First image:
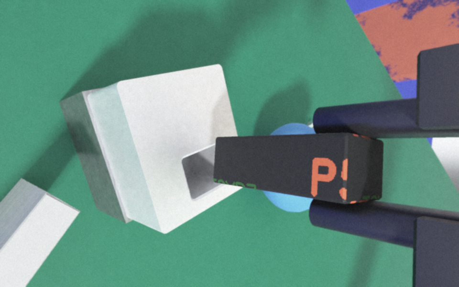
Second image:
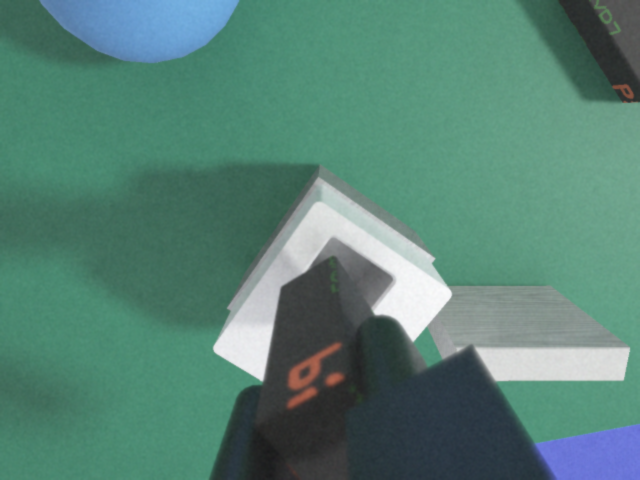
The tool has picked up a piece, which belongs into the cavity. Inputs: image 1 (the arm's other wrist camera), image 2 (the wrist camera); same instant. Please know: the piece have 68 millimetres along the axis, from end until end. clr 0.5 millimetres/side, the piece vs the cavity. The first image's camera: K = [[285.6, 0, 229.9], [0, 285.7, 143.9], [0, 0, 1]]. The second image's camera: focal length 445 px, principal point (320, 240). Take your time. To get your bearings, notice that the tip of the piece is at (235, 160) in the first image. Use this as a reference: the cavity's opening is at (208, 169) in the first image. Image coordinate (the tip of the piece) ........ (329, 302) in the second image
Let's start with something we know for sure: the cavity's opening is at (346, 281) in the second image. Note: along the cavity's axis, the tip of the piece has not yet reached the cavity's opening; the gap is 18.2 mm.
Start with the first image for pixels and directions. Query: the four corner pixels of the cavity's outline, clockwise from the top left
(181, 159), (223, 141), (231, 179), (193, 200)

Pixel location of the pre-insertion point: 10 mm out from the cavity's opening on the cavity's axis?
(220, 171)

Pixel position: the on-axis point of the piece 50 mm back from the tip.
(320, 166)

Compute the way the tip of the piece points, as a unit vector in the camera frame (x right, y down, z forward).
[-0.65, 0.00, 0.76]

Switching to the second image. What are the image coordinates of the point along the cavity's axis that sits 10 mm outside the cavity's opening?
(347, 291)

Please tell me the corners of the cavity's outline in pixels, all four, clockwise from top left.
(332, 236), (395, 279), (359, 324), (297, 284)

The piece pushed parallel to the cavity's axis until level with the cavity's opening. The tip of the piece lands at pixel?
(328, 283)

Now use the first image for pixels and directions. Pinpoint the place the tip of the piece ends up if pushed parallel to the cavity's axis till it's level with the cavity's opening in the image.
(213, 159)

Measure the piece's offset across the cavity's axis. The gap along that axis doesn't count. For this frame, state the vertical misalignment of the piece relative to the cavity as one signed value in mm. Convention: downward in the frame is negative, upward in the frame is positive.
+6.2 mm

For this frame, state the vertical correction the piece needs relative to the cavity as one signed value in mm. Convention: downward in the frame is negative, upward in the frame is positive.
-6.2 mm

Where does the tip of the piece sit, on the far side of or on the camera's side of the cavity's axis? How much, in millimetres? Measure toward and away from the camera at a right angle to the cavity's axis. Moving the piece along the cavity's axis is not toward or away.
far side, 2.7 mm

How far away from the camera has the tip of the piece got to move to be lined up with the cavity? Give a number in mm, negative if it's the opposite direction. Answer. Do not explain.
-2.7

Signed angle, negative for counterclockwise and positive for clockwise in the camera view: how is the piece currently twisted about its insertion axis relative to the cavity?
22°

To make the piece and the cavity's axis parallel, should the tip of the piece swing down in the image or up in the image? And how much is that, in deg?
0°

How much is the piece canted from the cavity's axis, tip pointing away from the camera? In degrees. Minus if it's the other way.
2

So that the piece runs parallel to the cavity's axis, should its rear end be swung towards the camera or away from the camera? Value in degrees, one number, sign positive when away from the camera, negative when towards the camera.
2

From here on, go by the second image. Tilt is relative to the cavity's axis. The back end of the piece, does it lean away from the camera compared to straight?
Yes
